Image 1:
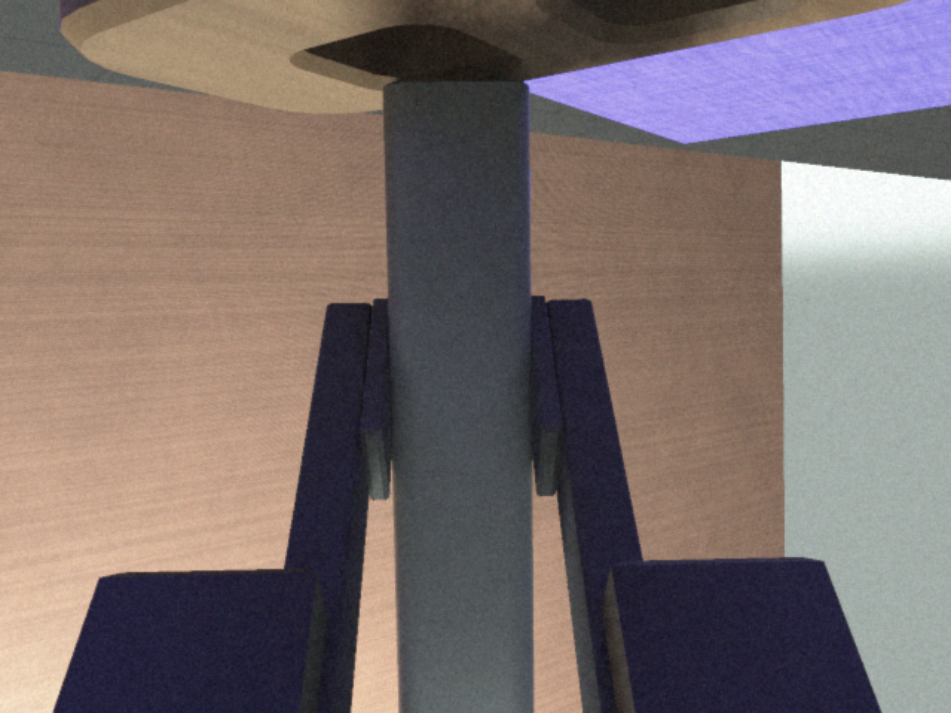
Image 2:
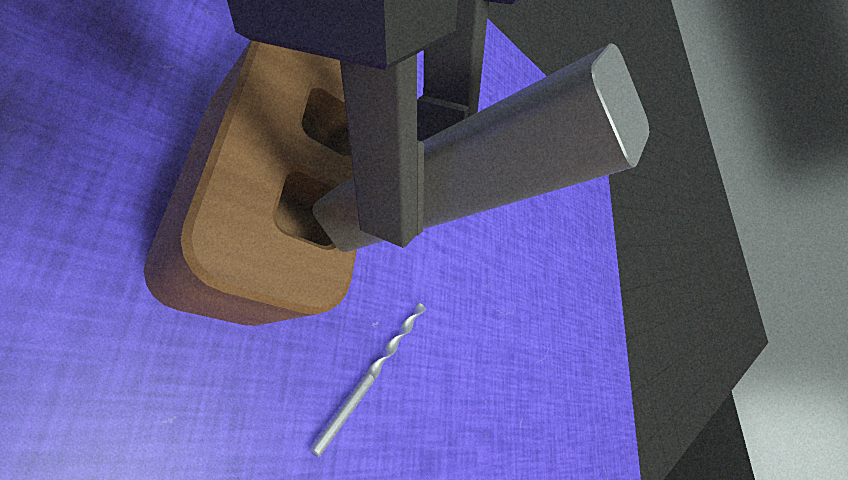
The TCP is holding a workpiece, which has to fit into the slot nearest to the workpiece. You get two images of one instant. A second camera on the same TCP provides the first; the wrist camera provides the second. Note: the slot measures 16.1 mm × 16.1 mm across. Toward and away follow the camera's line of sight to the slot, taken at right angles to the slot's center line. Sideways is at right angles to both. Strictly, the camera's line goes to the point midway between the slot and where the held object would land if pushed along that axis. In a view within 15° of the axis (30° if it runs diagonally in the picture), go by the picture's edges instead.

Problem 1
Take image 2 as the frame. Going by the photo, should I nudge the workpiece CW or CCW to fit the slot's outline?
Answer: Nudge it 34° CCW.
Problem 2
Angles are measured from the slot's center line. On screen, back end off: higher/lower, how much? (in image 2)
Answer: Lower, 2°
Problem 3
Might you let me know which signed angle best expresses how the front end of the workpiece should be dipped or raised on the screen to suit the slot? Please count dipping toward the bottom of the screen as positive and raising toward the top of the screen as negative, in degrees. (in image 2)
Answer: +2°
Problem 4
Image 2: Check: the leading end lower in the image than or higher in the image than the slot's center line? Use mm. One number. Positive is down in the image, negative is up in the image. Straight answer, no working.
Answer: +5.6
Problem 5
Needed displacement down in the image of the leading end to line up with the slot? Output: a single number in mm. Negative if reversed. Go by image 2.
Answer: -5.6
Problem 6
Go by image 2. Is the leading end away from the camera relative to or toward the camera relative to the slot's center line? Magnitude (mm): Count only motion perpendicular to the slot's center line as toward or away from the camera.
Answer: Away, 5.5 mm
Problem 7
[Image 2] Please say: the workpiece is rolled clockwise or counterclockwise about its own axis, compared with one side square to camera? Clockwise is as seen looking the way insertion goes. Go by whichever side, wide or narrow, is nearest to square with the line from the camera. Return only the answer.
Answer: Counterclockwise
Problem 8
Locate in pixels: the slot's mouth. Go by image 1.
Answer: (407, 62)
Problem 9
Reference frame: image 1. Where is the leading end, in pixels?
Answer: (456, 95)
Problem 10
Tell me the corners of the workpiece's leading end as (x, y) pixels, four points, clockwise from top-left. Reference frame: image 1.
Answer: (379, 80), (531, 78), (520, 108), (391, 109)
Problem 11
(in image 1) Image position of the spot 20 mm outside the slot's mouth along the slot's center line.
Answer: (415, 271)
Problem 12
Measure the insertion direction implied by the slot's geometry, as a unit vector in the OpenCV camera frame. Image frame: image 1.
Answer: [-0.03, -1.00, -0.07]
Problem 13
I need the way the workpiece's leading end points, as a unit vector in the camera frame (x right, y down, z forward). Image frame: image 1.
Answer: [-0.01, -0.99, -0.10]
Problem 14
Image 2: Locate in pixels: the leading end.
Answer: (344, 217)
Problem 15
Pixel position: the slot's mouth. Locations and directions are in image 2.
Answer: (313, 207)
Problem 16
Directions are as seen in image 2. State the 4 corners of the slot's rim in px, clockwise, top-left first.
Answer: (291, 164), (347, 192), (335, 249), (274, 225)
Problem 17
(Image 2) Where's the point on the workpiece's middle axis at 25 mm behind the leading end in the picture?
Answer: (411, 189)
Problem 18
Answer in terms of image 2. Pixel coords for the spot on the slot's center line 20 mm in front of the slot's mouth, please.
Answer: (361, 180)
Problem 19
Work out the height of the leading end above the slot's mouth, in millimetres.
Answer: 1.7 mm
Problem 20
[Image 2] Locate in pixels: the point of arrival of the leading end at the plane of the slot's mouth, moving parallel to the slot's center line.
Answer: (341, 218)
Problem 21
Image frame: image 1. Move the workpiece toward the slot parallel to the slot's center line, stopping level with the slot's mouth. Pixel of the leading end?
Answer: (455, 78)
